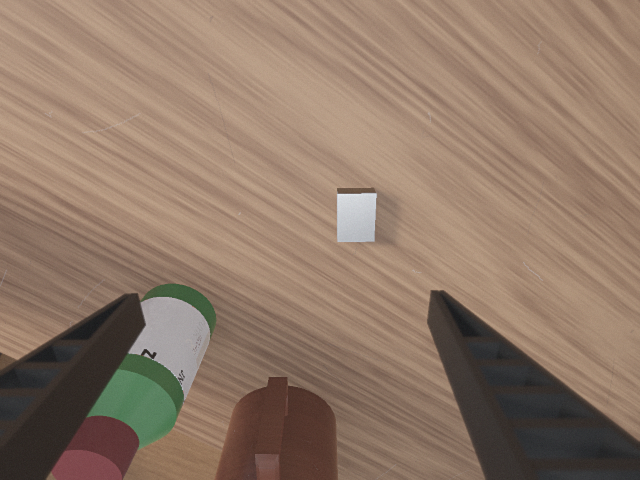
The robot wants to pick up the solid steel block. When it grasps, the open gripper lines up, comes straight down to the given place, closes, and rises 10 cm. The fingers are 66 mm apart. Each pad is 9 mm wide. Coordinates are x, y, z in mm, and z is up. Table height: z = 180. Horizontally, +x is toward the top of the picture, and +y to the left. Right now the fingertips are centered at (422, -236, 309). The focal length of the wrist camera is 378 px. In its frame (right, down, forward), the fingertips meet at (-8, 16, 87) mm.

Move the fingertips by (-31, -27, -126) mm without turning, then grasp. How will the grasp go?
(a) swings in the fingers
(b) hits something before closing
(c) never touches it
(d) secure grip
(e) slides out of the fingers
d

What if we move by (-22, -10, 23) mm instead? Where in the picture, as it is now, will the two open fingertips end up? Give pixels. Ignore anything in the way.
(164, 468) and (495, 467)

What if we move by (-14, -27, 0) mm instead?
(260, 358) and (531, 356)
